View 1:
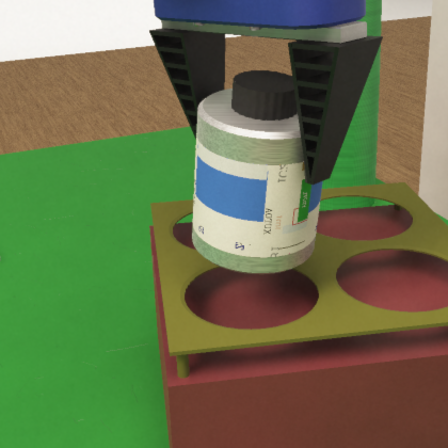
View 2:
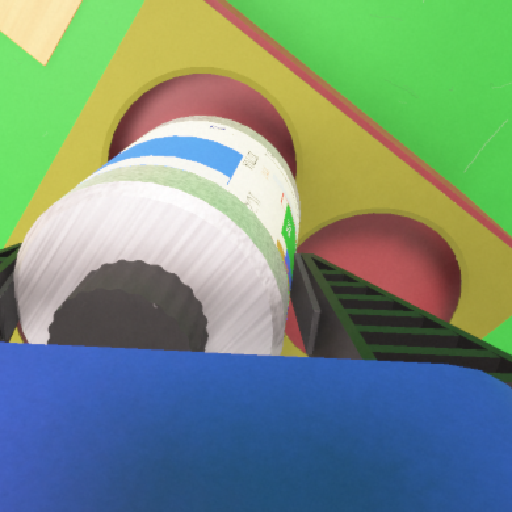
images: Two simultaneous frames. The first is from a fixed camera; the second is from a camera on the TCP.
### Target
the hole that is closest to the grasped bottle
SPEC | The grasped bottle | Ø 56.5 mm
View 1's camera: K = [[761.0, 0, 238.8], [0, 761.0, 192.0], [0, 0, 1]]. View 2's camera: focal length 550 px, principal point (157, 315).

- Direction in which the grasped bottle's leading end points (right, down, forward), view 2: [0.26, -0.49, 0.83]
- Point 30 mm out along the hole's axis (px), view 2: (191, 206)
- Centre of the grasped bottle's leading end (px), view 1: (252, 242)

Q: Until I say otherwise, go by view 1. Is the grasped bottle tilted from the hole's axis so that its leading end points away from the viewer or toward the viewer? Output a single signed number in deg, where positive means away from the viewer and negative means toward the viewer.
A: 5

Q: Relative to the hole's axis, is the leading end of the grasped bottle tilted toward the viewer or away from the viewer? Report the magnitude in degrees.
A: Away, 5°

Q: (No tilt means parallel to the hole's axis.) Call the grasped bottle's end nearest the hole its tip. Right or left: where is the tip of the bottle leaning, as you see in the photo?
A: left

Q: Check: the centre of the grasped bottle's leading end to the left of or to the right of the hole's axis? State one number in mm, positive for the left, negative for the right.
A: -1.1

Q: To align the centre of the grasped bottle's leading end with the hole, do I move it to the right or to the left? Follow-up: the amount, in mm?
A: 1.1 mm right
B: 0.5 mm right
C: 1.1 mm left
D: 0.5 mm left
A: C
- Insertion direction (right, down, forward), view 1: [0.02, 0.92, 0.38]
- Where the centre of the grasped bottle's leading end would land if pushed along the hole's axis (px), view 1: (253, 285)

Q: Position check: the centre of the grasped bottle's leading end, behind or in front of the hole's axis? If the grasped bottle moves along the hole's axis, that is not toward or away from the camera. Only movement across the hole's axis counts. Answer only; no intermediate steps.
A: Behind
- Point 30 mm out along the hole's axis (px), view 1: (250, 233)
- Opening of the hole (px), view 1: (251, 290)
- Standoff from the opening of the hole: 22.3 mm
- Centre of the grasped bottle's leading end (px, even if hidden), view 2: (203, 212)
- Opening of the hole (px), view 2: (199, 176)
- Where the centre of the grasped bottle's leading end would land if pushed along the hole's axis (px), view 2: (208, 190)
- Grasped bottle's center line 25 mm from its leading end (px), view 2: (185, 244)
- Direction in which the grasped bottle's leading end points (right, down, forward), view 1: [-0.07, 0.89, 0.46]

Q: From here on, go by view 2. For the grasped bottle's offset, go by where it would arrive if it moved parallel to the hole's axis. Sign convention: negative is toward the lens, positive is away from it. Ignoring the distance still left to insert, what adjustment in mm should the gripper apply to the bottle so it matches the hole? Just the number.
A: -3.8

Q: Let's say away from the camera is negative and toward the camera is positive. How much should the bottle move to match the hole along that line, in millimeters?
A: +3.8 mm

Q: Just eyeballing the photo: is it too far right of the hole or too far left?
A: It's too far right.

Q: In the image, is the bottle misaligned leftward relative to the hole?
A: No
